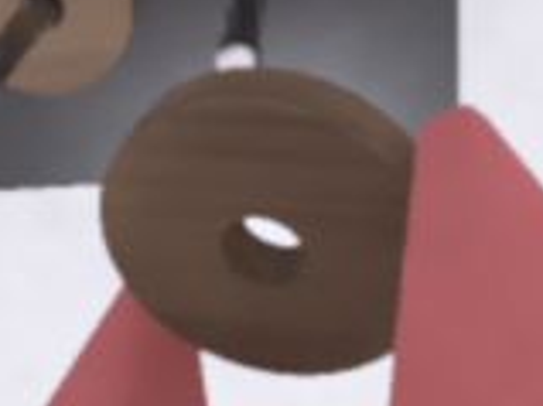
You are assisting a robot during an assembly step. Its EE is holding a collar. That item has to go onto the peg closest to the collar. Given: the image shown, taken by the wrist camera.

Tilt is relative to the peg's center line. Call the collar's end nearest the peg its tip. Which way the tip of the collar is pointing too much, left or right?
It points too much to the right.
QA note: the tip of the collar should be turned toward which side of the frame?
Left
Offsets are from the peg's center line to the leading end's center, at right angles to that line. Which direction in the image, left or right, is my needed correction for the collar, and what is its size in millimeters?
Left, 7.3 mm
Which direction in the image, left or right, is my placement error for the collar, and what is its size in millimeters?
Right, 7.3 mm
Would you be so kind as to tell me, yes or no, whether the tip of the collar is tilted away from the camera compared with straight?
No
